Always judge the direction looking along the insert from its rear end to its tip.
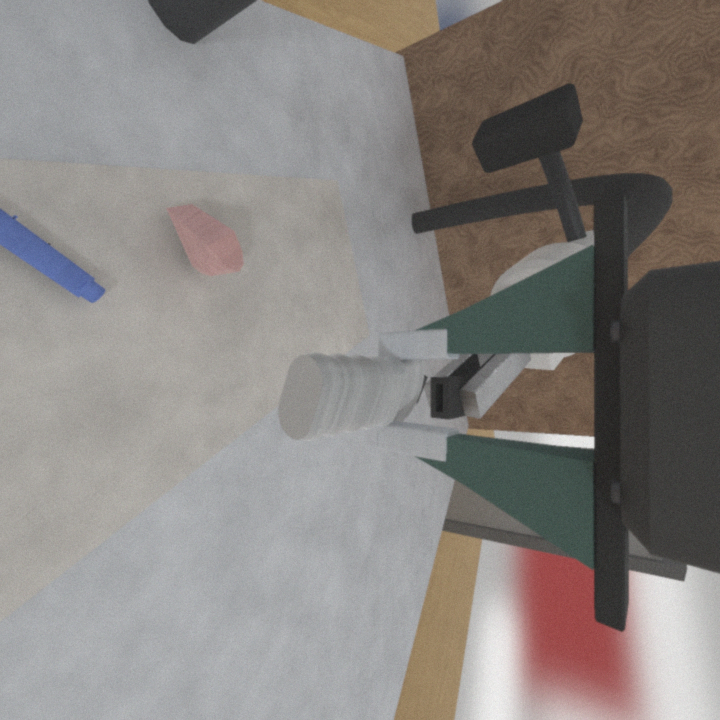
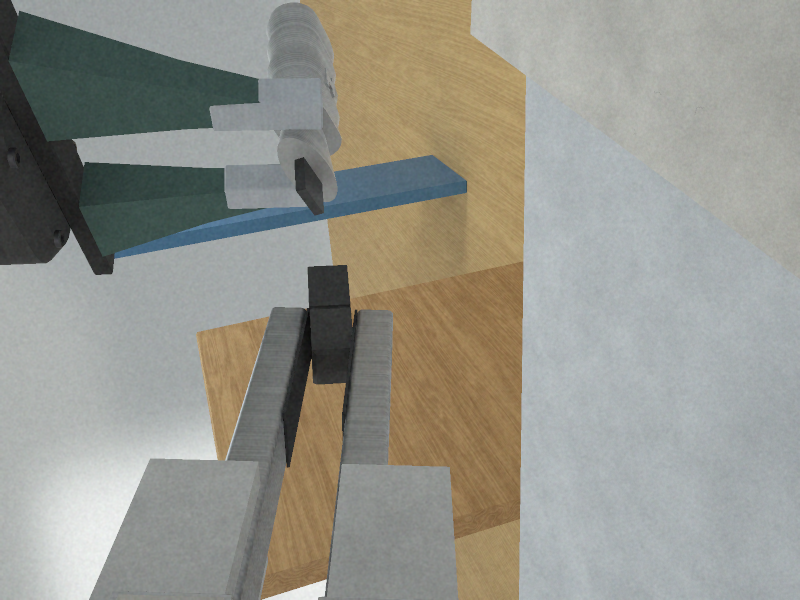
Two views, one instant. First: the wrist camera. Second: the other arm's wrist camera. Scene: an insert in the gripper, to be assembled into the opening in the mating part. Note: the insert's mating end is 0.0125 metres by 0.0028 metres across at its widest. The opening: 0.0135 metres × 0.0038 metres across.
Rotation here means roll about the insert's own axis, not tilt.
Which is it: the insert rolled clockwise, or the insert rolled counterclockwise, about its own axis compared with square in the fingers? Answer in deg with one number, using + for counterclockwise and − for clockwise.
-23

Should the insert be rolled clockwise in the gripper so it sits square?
No
